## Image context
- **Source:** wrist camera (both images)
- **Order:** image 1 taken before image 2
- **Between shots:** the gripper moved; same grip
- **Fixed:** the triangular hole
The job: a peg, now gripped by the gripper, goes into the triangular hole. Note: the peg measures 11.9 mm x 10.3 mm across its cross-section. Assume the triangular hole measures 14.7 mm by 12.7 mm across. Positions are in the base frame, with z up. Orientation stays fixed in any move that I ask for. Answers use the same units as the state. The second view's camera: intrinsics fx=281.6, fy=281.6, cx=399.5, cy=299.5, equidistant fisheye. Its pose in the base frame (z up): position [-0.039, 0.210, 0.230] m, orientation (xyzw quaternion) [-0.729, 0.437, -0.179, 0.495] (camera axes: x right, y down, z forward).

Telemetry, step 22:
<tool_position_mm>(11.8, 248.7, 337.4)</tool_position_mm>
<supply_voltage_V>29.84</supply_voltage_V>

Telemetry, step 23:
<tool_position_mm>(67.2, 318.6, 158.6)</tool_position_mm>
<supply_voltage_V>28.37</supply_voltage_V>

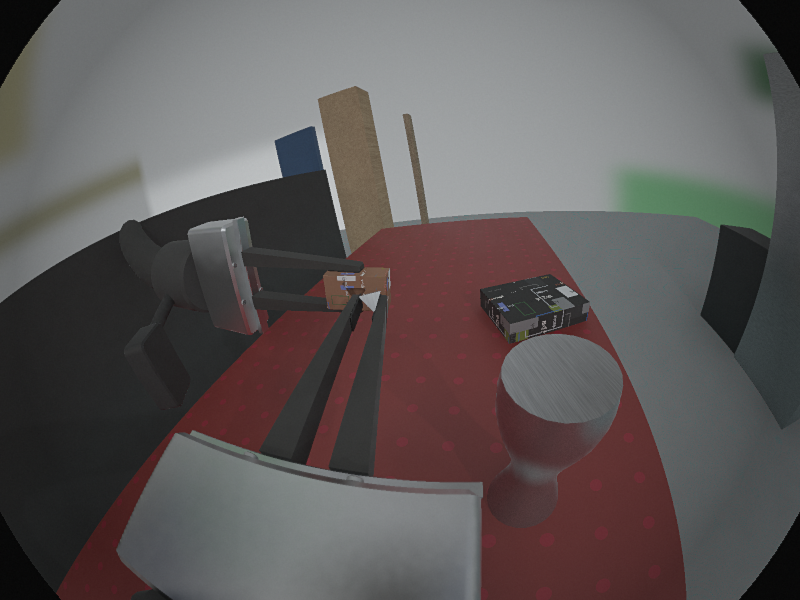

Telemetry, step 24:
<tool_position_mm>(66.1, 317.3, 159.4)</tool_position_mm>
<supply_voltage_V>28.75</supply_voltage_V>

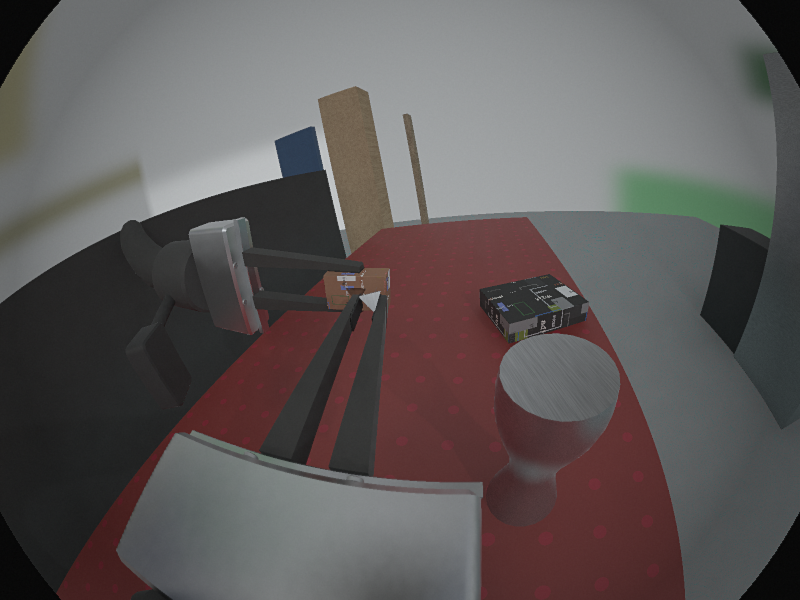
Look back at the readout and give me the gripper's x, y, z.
(66.1, 317.3, 159.4)

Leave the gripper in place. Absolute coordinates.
(66.1, 317.3, 159.4)
